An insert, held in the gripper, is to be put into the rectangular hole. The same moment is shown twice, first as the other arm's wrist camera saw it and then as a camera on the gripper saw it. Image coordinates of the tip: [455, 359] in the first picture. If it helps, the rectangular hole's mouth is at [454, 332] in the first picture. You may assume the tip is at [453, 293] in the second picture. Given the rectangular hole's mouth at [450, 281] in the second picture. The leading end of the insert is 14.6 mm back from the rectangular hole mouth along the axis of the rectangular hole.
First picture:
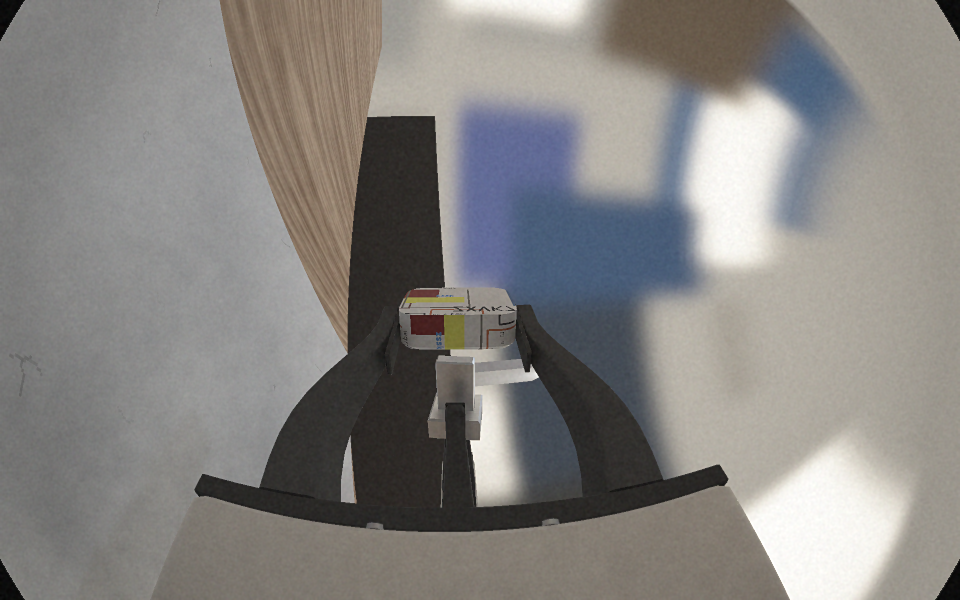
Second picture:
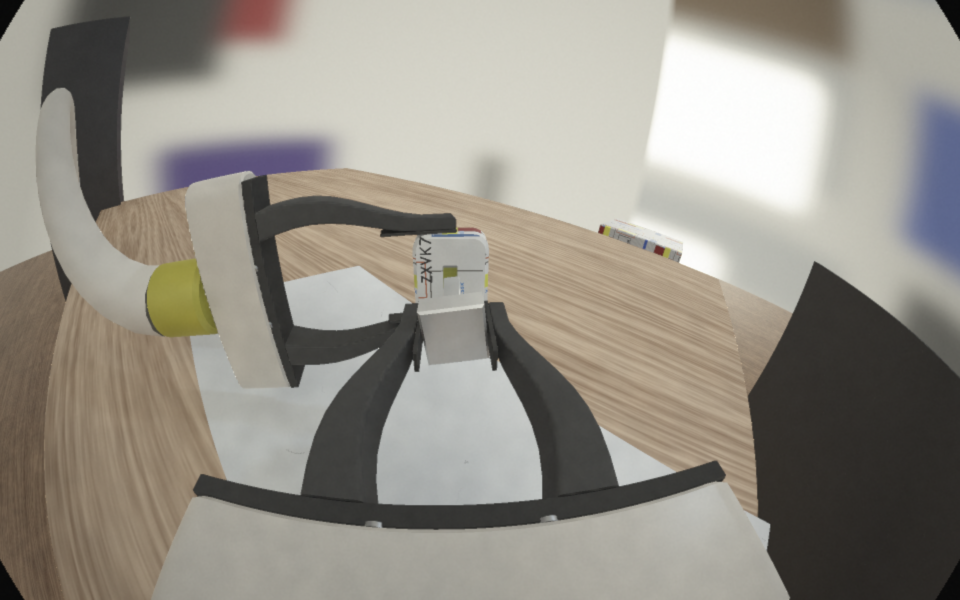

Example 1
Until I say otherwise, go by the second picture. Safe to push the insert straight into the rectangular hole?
Not yet. Turn the insert 7° clockwise, as seen from its tail end. Move the insert 1.8 mm to the left. Then slide it straight in.
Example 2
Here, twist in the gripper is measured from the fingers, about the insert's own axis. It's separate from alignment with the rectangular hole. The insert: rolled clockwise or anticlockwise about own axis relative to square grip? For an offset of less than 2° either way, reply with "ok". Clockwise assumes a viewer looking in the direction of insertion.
anticlockwise
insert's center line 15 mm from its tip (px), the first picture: [455, 385]
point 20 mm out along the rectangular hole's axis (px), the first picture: [455, 370]
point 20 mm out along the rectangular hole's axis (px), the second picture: [450, 298]
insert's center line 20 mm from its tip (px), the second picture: [454, 312]
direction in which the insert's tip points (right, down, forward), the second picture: [-0.08, -0.45, 0.89]
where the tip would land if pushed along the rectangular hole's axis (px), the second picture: [453, 281]
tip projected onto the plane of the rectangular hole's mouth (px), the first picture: [454, 331]
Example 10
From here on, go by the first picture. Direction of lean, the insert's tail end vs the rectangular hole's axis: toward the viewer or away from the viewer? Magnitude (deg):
0°
